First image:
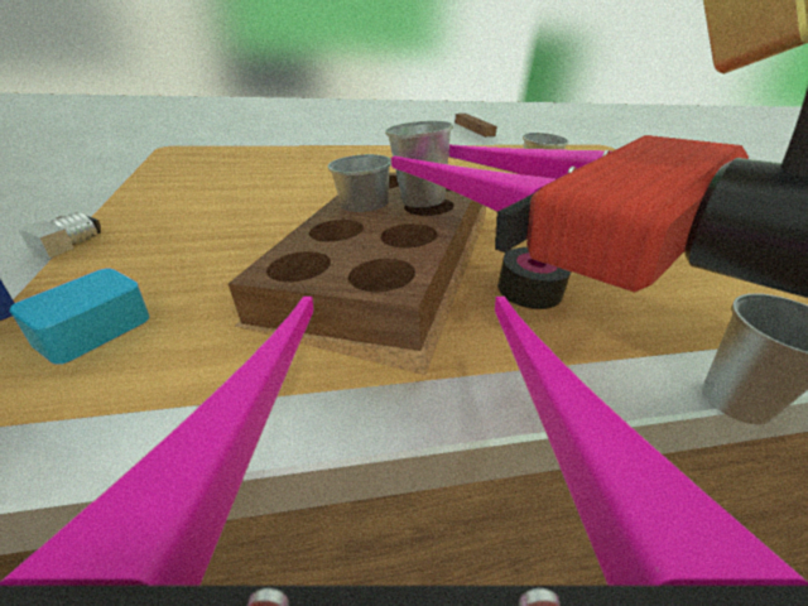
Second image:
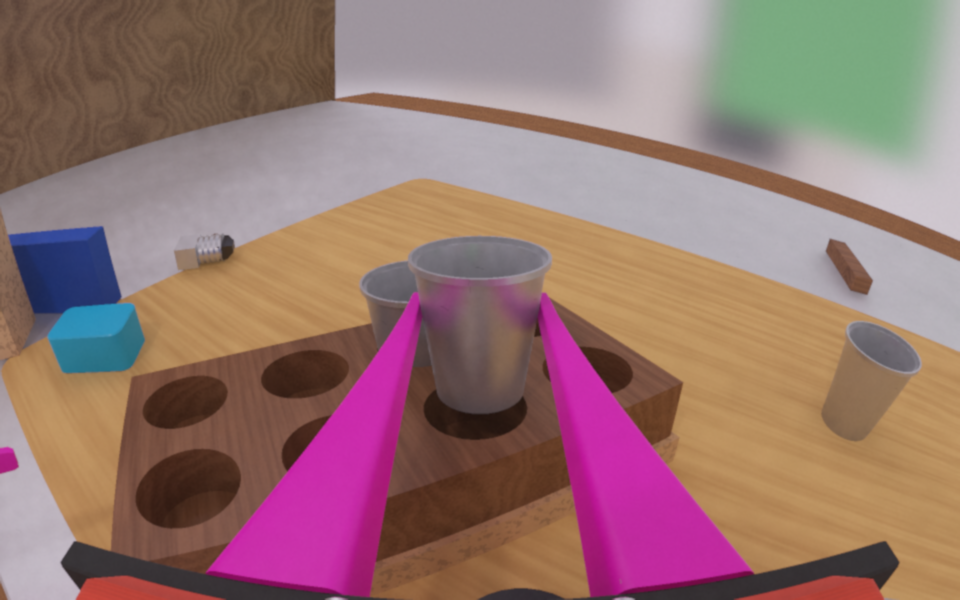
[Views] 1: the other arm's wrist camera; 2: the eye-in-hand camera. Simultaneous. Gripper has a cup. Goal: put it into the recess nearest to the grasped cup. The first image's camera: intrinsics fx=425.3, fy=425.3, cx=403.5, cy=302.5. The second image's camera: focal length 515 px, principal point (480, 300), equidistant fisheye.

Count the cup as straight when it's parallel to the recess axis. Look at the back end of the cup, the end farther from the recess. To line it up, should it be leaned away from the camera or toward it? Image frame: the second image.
Toward it
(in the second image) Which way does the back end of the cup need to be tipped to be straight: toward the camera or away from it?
The back end needs to be tipped toward the camera.
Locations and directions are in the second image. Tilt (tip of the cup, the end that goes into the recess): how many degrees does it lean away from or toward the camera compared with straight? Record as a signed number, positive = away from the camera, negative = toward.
-2°
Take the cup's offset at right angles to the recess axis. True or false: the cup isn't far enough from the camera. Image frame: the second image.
False
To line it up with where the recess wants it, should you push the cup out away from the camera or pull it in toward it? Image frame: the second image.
Pull in
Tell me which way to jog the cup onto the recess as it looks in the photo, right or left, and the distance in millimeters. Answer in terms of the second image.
Left, 2 millimeters
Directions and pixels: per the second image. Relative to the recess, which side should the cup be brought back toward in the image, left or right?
Left
